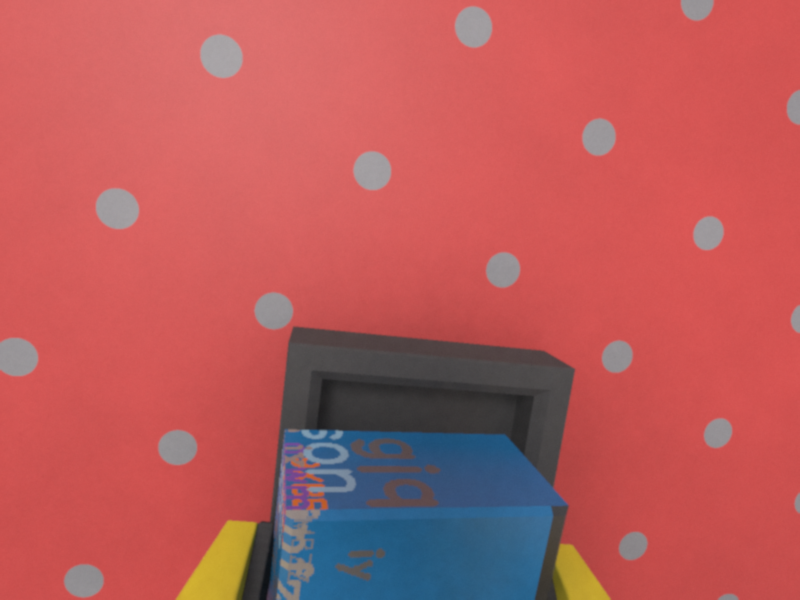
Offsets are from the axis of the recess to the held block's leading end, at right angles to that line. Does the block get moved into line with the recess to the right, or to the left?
right
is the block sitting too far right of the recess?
no
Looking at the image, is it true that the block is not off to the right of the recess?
Yes
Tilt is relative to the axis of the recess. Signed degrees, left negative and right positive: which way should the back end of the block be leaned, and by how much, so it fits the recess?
-4°
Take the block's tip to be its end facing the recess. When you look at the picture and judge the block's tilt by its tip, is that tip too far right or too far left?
The tip is too far left.
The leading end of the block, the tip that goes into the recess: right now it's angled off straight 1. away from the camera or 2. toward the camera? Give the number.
2
